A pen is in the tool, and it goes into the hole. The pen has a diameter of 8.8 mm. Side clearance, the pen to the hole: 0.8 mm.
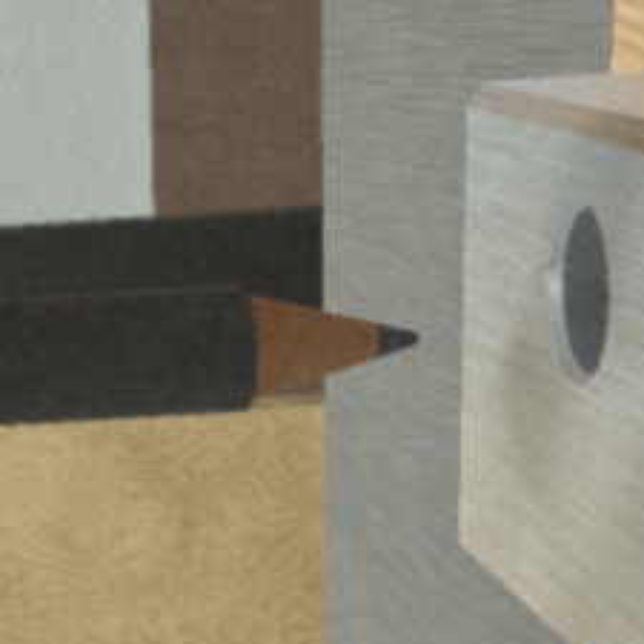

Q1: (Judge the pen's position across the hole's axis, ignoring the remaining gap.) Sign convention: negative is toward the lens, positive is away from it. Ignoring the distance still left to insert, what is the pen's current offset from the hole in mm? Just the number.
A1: 14

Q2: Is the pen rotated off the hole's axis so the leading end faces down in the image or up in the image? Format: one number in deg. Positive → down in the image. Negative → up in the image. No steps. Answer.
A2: 0

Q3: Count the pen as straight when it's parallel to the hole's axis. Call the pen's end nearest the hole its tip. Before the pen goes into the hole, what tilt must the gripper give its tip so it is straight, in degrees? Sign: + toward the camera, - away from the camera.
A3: +3°

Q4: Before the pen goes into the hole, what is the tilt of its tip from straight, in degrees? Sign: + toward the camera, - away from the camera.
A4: -3°
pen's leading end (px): (416, 338)
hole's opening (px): (577, 292)
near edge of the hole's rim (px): (605, 289)
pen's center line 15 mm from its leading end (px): (197, 351)
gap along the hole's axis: 6 mm
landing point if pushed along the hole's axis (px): (510, 332)
